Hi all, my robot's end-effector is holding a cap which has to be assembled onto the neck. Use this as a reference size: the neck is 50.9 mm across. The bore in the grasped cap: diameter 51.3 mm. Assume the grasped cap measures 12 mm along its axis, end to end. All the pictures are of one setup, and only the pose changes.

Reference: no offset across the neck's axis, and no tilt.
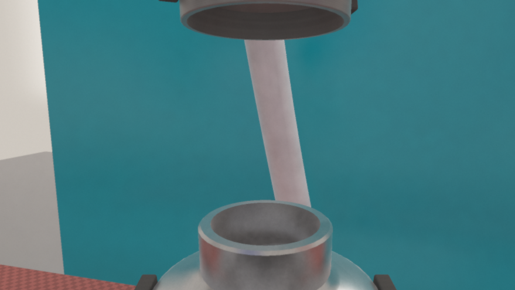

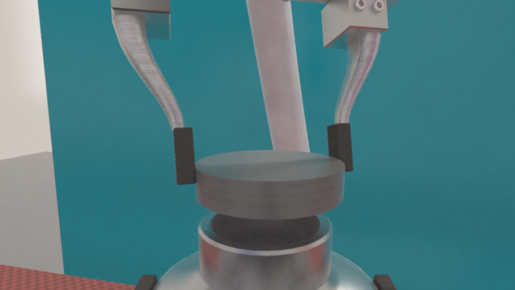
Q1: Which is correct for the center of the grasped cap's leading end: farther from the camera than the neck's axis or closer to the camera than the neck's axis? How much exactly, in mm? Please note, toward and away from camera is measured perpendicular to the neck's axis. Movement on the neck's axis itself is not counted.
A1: farther, 2.2 mm
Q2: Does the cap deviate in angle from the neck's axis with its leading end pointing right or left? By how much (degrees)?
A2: 0 degrees
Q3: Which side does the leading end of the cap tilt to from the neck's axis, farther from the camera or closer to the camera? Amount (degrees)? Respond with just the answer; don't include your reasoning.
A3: 0 degrees
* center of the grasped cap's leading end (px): [269, 192]
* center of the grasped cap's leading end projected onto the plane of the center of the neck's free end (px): [269, 218]
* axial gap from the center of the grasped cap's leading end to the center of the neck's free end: 10.4 mm

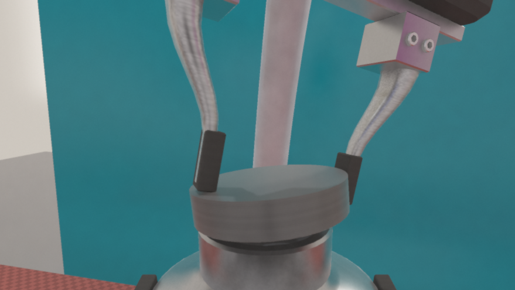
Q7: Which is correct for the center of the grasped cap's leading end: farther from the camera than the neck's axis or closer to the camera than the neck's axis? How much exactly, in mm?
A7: closer, 5.7 mm
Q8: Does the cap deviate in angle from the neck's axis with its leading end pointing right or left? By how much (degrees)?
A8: right, 6 degrees
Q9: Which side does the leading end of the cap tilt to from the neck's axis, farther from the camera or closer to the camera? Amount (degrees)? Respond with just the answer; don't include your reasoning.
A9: closer, 3 degrees
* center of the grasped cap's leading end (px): [271, 211]
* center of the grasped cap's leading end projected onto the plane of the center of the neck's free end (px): [271, 226]
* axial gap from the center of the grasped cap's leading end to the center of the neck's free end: 5.9 mm

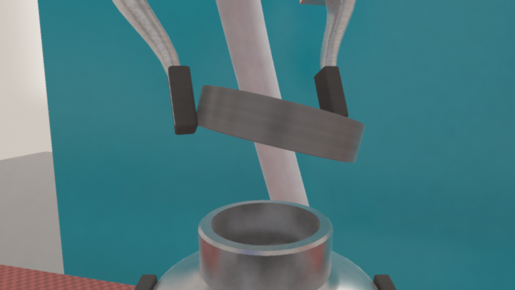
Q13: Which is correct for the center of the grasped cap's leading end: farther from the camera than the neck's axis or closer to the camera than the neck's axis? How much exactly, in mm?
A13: closer, 6.0 mm
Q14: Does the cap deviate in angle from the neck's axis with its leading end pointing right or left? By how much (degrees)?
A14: left, 13 degrees
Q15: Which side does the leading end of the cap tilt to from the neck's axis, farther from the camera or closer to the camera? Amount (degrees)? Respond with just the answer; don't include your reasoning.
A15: closer, 5 degrees
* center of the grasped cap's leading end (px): [274, 141]
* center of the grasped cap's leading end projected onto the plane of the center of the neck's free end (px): [273, 226]
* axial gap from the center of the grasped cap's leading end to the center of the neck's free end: 31.2 mm

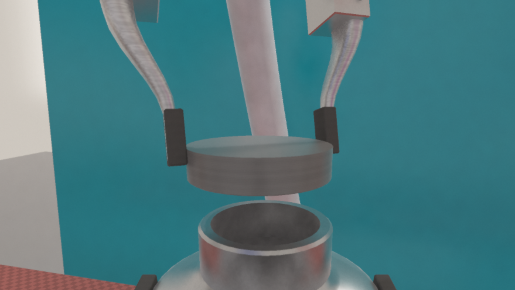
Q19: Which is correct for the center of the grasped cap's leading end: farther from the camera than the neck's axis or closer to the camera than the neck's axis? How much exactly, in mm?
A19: farther, 5.9 mm
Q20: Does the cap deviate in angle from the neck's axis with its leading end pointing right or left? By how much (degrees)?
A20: 0 degrees
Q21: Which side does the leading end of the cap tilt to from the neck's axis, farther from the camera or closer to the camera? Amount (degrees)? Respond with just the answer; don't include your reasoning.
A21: 0 degrees
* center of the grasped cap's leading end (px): [259, 174]
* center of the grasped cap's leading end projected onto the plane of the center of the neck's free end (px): [259, 214]
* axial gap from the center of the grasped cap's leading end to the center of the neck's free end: 16.7 mm

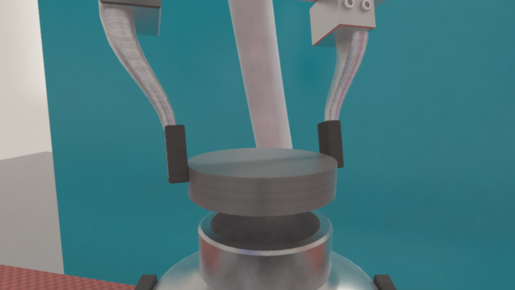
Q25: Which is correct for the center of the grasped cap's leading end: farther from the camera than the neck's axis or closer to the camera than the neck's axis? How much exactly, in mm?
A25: farther, 2.2 mm
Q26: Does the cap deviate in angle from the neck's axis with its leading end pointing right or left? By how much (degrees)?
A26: 0 degrees
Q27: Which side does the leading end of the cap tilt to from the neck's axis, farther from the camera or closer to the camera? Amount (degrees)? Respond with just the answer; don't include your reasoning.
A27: 0 degrees
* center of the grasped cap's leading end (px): [262, 190]
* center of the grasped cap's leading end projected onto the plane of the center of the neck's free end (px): [262, 218]
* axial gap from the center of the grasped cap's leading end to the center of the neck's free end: 11.5 mm

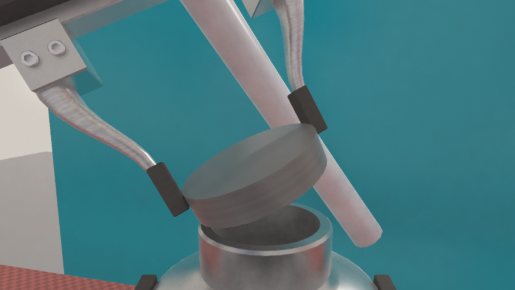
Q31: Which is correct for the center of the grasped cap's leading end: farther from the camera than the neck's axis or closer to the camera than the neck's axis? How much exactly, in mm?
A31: farther, 5.9 mm
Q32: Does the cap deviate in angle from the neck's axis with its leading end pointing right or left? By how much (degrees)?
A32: right, 24 degrees
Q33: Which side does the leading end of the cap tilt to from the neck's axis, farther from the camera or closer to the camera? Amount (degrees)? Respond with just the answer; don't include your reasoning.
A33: farther, 9 degrees
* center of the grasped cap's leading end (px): [260, 183]
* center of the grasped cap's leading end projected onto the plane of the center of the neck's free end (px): [260, 214]
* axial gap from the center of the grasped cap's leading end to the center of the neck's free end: 13.2 mm

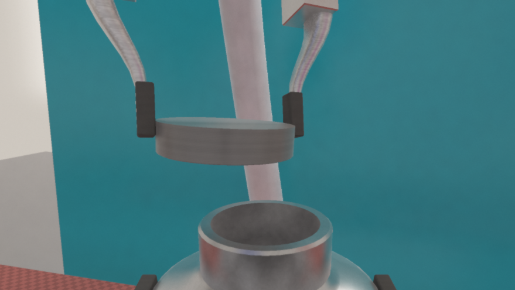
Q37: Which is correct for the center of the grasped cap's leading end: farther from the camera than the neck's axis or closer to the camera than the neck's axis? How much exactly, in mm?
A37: farther, 15.7 mm
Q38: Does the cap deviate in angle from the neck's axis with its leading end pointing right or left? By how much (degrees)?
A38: left, 3 degrees
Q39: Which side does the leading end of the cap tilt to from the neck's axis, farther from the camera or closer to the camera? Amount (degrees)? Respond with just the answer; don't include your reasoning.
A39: 0 degrees
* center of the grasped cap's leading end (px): [226, 151]
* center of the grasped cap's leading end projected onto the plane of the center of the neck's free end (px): [227, 207]
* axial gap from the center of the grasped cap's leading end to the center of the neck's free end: 24.3 mm
